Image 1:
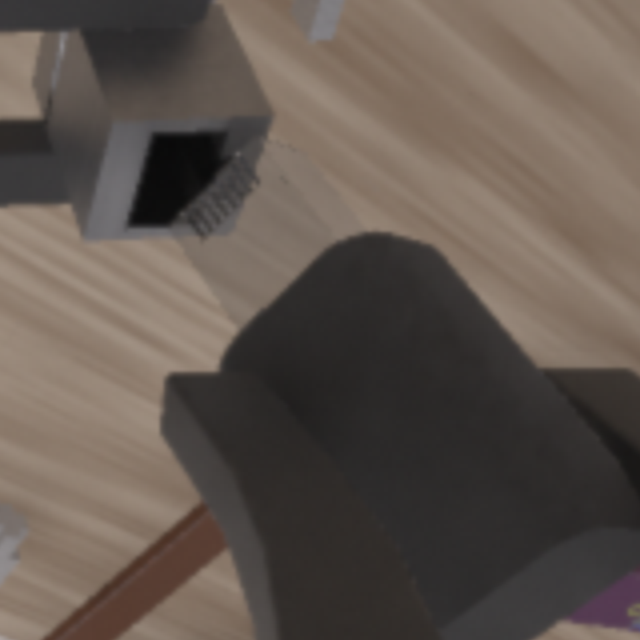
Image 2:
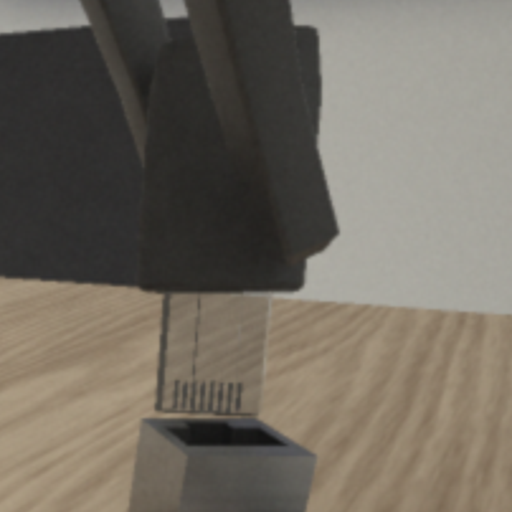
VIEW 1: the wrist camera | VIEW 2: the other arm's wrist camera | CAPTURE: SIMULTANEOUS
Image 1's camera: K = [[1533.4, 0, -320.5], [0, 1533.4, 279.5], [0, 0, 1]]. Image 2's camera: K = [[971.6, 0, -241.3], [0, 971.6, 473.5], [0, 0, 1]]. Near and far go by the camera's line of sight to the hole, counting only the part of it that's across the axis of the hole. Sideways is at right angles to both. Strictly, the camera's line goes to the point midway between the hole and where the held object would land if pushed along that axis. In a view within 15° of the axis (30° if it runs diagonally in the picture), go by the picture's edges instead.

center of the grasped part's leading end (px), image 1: (233, 188)
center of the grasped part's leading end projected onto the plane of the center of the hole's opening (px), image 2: (206, 424)
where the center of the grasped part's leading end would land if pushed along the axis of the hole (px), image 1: (229, 177)
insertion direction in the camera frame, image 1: [-0.05, -0.73, 0.68]
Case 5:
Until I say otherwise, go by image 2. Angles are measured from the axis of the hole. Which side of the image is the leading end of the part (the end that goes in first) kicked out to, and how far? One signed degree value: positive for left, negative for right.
-5°
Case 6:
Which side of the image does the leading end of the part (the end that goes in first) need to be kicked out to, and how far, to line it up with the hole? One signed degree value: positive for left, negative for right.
5°
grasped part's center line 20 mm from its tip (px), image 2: (221, 249)
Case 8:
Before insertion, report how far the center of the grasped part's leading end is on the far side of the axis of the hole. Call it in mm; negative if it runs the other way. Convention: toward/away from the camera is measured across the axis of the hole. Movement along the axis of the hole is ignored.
4.4
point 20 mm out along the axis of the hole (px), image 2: (254, 268)
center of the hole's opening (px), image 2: (224, 436)
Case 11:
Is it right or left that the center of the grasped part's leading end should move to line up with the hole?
right
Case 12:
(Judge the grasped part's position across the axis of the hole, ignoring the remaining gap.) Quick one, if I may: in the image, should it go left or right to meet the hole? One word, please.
right
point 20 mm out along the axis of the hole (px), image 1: (242, 349)
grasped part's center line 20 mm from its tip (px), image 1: (357, 354)
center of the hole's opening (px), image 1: (175, 180)
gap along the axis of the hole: 1.4 mm
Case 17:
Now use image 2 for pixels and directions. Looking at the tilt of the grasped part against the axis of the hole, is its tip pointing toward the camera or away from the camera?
toward
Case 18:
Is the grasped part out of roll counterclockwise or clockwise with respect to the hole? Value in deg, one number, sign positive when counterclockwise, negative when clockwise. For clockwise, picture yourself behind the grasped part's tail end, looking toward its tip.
-30
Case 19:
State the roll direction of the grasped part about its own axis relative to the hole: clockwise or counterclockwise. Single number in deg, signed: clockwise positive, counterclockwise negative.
30
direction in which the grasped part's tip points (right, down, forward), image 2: [-0.02, 0.99, 0.14]
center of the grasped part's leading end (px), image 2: (208, 413)
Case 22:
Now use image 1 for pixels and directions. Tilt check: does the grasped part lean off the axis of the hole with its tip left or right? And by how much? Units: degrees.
11 degrees left
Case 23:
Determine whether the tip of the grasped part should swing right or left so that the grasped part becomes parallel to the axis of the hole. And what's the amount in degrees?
11 degrees right
